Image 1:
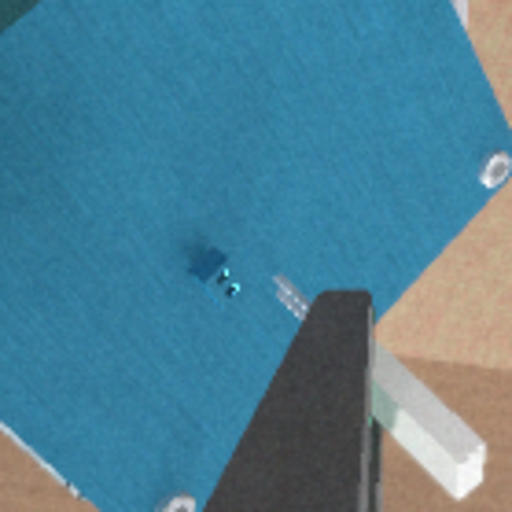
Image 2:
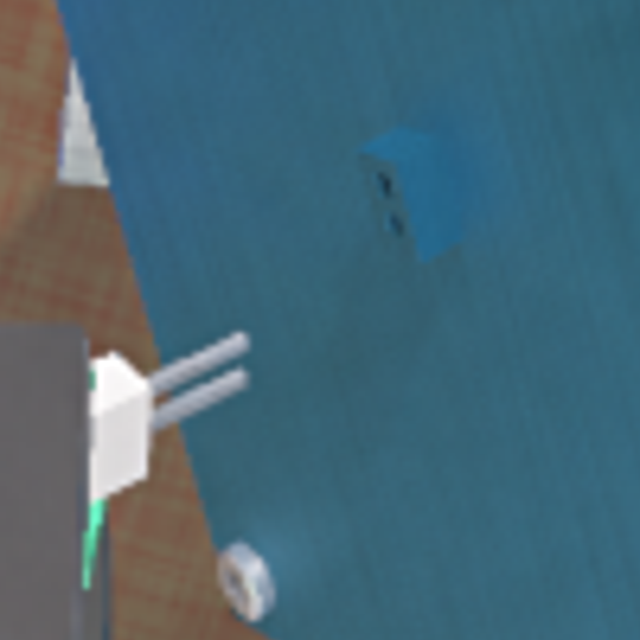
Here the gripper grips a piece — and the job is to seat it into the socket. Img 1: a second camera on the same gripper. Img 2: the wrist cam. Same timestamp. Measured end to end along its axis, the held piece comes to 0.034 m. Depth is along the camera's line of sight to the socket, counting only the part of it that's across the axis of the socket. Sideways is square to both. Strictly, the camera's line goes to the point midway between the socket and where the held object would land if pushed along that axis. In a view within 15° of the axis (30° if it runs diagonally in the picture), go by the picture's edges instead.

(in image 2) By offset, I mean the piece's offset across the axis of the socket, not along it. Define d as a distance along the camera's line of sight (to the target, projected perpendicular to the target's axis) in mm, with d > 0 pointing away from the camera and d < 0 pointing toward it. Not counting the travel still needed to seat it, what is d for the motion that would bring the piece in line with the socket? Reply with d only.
-4.9
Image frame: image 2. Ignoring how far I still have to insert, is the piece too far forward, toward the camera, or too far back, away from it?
It's too far back.
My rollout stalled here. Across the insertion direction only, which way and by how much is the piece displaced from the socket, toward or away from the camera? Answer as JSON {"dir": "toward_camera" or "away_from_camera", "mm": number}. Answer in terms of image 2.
{"dir": "away_from_camera", "mm": 4.9}
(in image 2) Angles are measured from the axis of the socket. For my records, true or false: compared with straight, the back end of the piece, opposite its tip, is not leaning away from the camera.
True
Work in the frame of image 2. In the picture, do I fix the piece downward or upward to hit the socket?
Fix it upward in the picture.
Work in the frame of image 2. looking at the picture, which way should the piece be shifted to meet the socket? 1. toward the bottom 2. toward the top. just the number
2
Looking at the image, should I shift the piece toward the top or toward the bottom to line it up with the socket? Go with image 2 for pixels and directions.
Shift it toward the top of the image.
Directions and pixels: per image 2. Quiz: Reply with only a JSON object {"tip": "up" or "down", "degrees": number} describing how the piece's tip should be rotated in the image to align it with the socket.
{"tip": "up", "degrees": 3.8}
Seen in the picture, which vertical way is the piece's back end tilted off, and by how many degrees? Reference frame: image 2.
Up, 3.8°
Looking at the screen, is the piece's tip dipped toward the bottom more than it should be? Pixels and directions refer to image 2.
Yes
